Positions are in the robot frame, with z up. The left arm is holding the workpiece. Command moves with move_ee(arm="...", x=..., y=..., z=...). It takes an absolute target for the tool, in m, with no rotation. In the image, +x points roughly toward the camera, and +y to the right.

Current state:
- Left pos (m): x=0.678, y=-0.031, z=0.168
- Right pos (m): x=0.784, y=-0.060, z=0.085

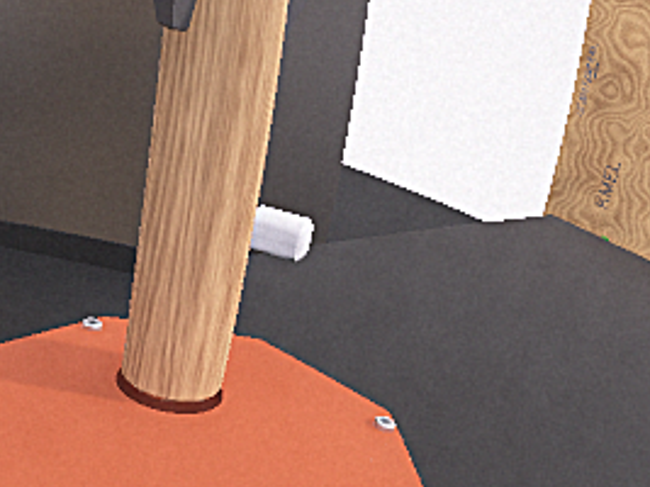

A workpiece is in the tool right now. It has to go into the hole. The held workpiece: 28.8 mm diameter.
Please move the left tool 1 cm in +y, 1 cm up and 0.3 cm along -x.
move_ee(arm="left", x=0.675, y=-0.021, z=0.178)
